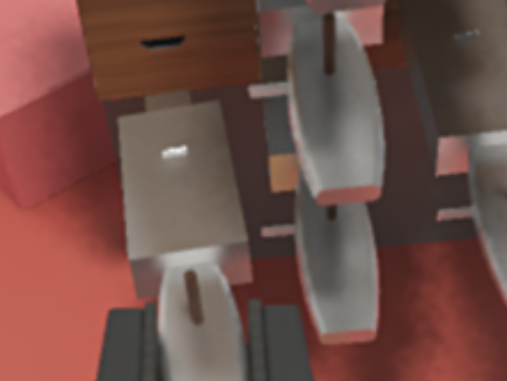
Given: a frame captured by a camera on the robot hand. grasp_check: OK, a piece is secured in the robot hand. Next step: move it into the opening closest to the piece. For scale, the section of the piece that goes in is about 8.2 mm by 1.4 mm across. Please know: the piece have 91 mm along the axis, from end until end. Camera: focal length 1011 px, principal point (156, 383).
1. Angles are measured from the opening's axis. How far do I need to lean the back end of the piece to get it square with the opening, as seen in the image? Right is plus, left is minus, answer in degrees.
-4°
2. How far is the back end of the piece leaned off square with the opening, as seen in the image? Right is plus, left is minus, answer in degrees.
4°
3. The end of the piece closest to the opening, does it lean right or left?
It leans left.
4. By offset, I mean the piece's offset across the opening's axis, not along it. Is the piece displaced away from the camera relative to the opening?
Yes
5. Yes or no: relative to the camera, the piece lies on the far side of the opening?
Yes
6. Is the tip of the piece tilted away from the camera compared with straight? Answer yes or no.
yes
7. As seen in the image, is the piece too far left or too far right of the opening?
Too far right
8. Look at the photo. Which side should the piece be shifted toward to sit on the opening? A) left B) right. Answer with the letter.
A
